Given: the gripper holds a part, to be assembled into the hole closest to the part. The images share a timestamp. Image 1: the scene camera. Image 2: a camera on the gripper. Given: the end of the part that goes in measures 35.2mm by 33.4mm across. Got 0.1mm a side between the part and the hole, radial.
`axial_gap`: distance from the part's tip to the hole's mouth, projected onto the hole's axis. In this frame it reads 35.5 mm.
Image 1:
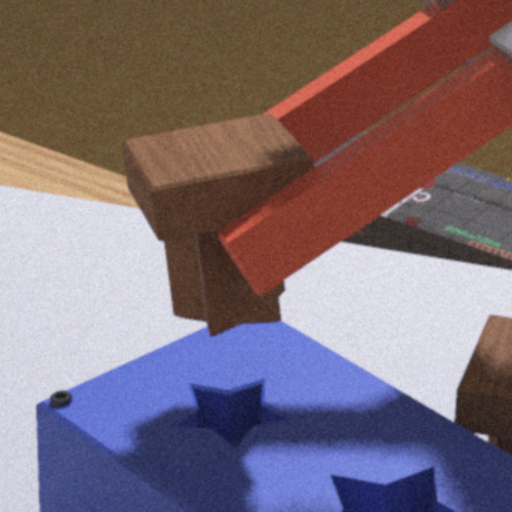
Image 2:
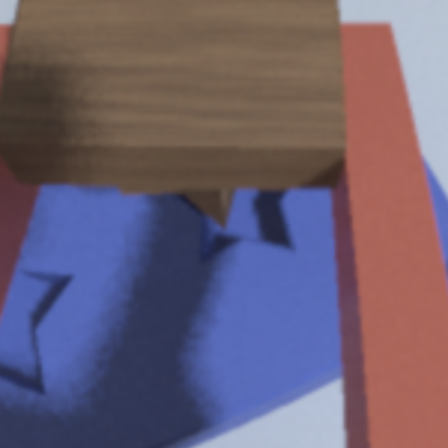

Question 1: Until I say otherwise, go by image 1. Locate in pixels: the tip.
(234, 313)

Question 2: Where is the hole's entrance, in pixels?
(230, 410)

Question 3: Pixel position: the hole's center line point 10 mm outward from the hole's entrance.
(231, 382)

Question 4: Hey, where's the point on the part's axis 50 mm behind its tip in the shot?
(216, 159)

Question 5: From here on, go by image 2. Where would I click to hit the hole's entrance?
(236, 195)

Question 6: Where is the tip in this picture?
(200, 149)

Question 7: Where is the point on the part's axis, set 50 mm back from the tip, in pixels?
(176, 7)

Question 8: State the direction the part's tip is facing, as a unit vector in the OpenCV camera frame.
[0.09, 0.52, 0.85]

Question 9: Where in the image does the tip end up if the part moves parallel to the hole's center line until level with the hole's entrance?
(232, 197)

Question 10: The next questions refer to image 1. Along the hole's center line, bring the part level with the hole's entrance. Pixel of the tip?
(233, 411)

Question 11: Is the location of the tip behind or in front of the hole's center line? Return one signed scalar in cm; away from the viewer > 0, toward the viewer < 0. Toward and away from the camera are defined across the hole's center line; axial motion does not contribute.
-0.10

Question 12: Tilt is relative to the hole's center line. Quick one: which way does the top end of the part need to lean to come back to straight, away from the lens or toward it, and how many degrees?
Toward the lens, 7°

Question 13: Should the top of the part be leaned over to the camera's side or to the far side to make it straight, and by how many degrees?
To the camera's side, 7 degrees.

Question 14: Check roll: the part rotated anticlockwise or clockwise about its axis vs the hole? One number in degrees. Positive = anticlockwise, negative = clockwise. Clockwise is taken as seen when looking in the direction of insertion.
-26

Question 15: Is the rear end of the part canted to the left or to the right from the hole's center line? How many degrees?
left, 7 deg

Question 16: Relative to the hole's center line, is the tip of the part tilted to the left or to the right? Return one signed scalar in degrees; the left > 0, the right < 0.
-7
